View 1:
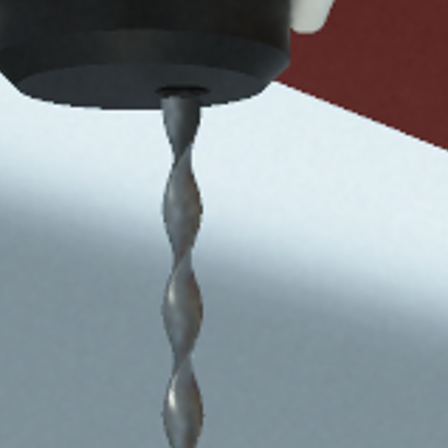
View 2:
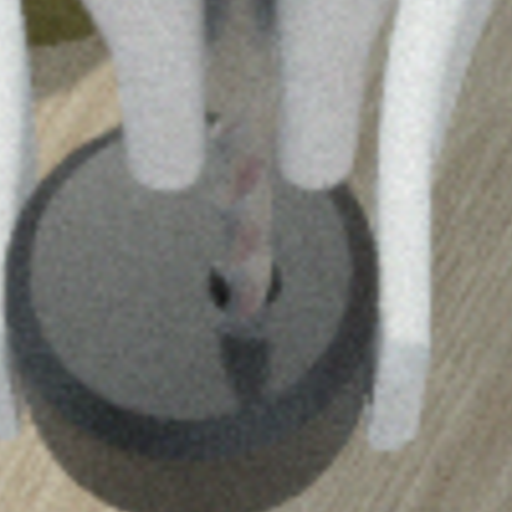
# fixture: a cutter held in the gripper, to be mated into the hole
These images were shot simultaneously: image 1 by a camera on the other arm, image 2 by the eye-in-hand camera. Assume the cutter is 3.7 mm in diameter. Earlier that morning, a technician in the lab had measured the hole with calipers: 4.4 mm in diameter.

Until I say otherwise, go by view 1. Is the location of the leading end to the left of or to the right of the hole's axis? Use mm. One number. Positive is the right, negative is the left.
-0.1
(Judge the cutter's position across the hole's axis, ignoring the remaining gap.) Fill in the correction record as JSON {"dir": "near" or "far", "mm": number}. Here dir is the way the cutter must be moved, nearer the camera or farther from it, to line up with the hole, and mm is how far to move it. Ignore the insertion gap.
{"dir": "near", "mm": 3.4}
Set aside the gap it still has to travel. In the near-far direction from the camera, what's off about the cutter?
It's too far from the camera.
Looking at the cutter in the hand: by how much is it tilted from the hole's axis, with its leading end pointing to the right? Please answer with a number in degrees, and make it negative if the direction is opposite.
0
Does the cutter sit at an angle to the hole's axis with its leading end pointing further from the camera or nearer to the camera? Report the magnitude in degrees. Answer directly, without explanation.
0 deg
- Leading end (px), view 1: (181, 99)
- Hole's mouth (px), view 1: (182, 91)
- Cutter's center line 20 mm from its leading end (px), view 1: (182, 316)
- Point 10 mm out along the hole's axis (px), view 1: (183, 201)
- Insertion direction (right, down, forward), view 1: [0.00, -0.99, 0.12]
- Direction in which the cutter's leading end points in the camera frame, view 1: [0.00, -0.99, 0.12]
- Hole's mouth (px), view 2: (244, 282)
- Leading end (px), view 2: (242, 328)
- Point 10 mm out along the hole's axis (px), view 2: (243, 220)
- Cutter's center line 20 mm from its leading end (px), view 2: (241, 201)
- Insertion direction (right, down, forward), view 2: [0.04, 0.31, 0.95]
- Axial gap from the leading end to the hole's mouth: 0.1 mm
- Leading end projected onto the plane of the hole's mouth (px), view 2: (242, 328)
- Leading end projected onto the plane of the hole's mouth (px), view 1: (181, 98)
